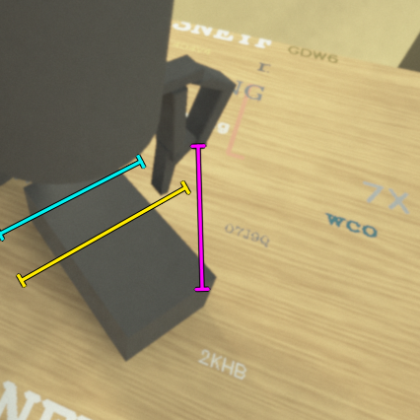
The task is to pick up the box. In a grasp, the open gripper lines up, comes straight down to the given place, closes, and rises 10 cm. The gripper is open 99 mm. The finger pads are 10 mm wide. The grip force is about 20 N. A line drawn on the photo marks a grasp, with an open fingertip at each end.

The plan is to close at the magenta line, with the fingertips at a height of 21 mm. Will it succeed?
No.
